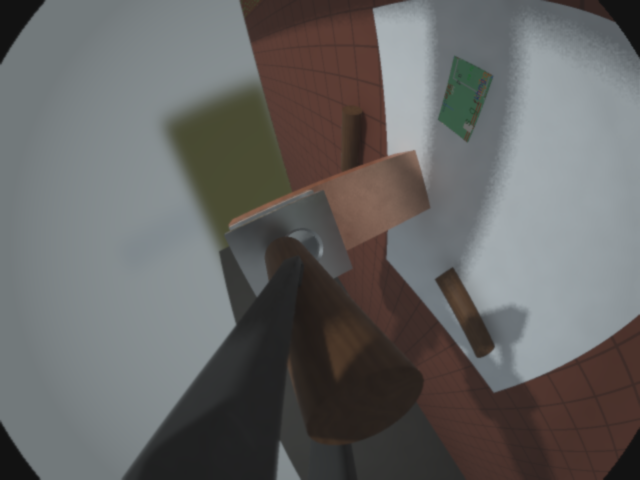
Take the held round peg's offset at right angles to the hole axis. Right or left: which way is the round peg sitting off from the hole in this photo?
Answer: left
